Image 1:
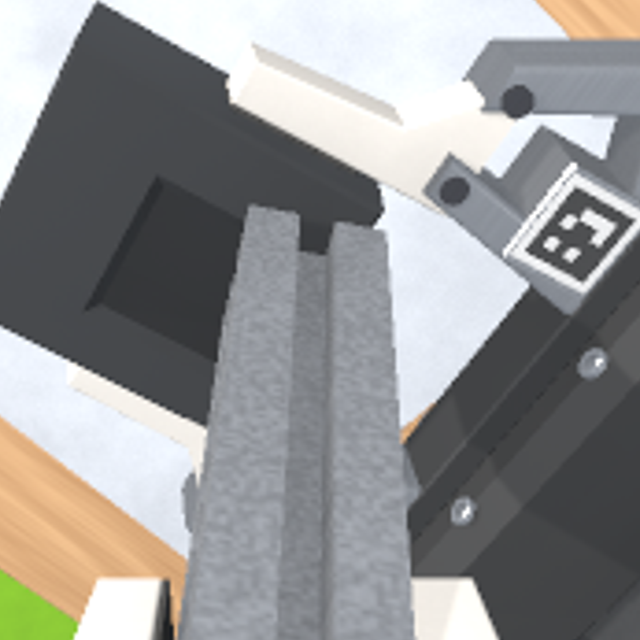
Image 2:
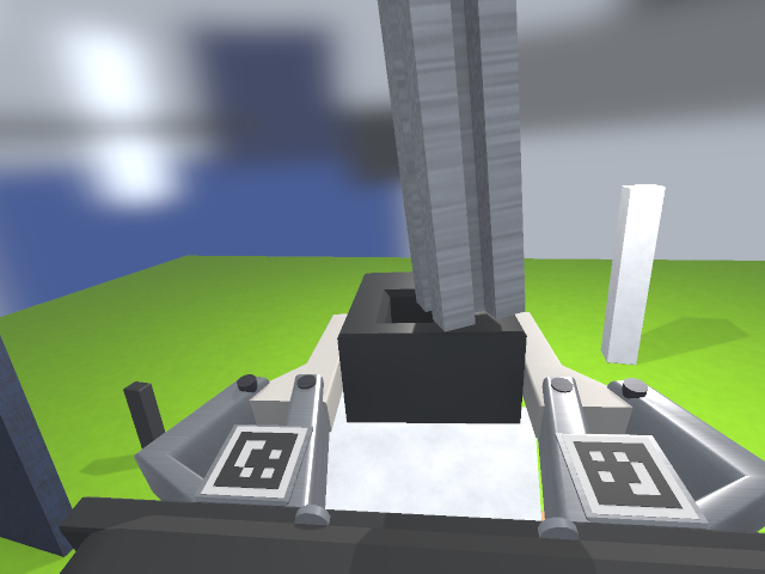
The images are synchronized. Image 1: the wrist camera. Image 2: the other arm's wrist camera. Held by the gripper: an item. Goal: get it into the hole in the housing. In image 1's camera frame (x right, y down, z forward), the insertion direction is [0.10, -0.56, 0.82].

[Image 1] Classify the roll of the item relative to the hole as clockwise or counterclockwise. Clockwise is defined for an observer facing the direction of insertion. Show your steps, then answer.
Across its tip, its midline runs from (235, 266) to (368, 292)
Matched to the hole, that would run from (243, 248) to (359, 309)
So it's rolled about 18° counterclockwise
Answer: counterclockwise

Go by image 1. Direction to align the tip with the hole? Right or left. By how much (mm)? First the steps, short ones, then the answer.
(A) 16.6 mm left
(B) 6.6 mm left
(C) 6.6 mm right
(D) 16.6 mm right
Tip at (301, 279), hole at (191, 284)
Gap along the axis ≈ 4.4 mm
Pushed straight in, it lands at (301, 267)
Its miss has a component of 109.0 px right
Scale that way ≈ 6.56 px/mm
Offset = 109.0 / 6.56 = 16.6 mm
Answer: A

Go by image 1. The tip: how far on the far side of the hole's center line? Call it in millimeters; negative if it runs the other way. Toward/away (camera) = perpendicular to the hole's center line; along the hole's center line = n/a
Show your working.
Image 1: tip at (301, 279), hole at (191, 284)
Image 2: tip at (466, 306), hole at (424, 303)
Let g be the gap along the axis, d the offset away from image 1's camera, and s the offset to the right in image 1
s ≈ 16.6 mm
In image 1 it looks -2.7 mm out along the axis: 0.4 g + 0.91 d - 0.1 s = -2.7
In image 2 it looks -1.0 mm out along the axis: 0.92 g - 0.18 d - 0.34 s = -1.0
Solving: g = 4.4 mm, d = -3.1 mm
Answer: -3.1

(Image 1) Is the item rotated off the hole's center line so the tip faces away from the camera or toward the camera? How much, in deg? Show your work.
If it were straight, the item would be seen about 23° from end-on
It's seen about 28° from end-on
Its tail end leans 28 - 23 = 5° away from the camera, so its tip points toward the camera
Answer: toward, 5°

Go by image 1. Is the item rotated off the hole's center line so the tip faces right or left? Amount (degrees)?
right, 2°

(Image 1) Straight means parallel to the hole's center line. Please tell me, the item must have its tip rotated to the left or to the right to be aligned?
To the left.
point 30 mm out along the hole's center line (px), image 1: (179, 376)
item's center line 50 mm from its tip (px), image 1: (291, 483)
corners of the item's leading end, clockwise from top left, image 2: (416, 302), (484, 286), (525, 311), (444, 331)
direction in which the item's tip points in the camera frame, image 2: [0.15, 0.93, 0.33]
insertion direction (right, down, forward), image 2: [0.06, 0.94, 0.34]
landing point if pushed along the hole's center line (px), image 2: (466, 322)

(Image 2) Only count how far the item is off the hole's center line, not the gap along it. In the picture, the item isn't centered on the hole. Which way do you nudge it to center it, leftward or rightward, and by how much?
Leftward, 11.4 mm

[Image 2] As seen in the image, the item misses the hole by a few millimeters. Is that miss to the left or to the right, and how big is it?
To the right, 11.4 mm

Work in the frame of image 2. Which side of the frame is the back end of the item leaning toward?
Left

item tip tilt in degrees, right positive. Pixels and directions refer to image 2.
5
